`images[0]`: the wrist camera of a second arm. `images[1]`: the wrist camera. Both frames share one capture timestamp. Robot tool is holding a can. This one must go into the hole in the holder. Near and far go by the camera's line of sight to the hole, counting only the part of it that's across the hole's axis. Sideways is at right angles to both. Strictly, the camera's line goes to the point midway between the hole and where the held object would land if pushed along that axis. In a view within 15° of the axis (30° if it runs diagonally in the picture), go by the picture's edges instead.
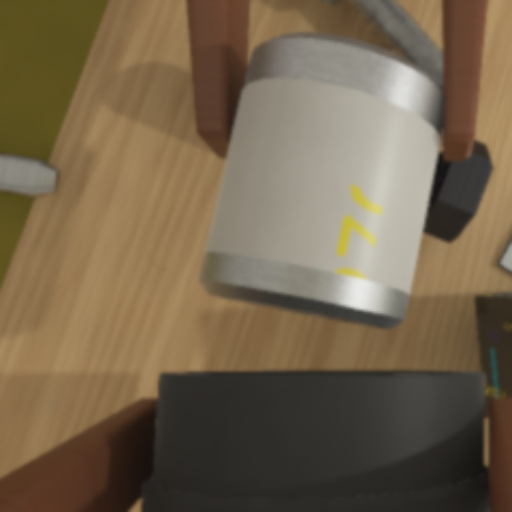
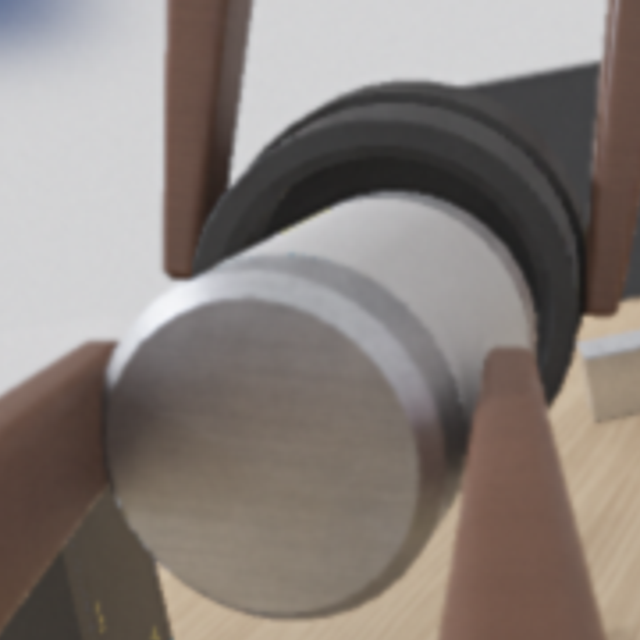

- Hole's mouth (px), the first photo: (329, 372)
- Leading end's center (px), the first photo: (302, 312)
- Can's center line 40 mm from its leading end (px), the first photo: (348, 96)
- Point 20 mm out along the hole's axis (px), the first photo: (331, 259)
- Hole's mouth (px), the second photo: (384, 312)
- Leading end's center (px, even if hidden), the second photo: (407, 321)
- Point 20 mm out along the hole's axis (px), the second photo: (358, 363)
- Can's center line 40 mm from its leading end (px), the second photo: (276, 442)
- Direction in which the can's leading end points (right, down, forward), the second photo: [0.18, -0.17, 0.97]
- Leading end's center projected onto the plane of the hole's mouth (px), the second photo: (417, 298)
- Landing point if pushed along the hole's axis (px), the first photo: (300, 372)

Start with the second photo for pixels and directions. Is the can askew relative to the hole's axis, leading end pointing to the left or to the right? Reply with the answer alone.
Right

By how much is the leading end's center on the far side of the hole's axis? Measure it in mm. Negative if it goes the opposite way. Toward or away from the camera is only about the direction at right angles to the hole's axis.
-3.9

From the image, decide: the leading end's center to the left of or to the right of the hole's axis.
Right

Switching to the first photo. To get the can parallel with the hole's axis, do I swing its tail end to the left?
Yes

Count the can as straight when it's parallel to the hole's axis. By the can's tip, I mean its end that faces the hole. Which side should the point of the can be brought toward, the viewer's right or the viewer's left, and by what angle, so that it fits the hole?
The viewer's right, 10.2°

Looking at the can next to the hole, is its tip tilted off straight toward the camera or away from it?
Its tip is tilted off away from the camera.

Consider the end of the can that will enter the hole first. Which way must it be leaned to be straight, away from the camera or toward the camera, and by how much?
Toward the camera, 2.7°
